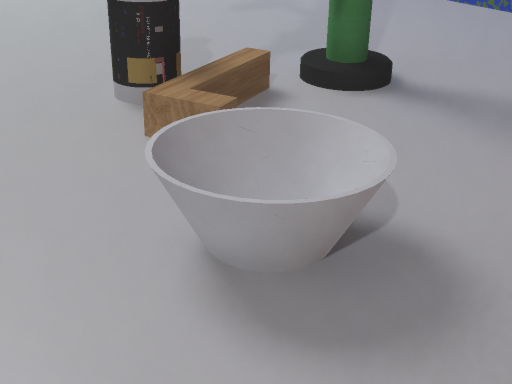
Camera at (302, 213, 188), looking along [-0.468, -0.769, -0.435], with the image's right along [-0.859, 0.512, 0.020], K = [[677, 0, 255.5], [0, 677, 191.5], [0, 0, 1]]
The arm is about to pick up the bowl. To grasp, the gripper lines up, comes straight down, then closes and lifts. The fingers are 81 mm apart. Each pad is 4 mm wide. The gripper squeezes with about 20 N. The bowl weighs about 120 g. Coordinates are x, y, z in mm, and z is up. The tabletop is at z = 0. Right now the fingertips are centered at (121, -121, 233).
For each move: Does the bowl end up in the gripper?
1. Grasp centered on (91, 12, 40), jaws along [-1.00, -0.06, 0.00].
No.
